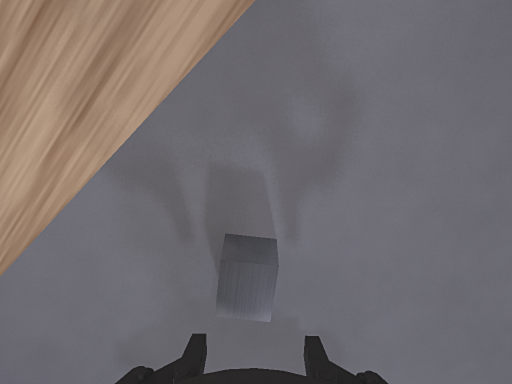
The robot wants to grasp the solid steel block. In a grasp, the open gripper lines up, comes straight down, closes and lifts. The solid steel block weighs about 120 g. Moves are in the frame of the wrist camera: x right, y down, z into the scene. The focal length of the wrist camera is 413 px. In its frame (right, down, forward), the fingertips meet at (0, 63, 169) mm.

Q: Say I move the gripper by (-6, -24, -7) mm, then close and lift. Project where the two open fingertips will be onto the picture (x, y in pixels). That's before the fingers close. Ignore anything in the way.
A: (189, 290) and (290, 292)

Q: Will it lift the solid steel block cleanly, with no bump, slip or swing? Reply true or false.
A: false

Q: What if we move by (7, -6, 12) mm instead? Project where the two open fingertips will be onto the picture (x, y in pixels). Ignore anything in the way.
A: (225, 320) and (316, 322)

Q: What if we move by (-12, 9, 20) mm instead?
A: (186, 348) and (273, 350)
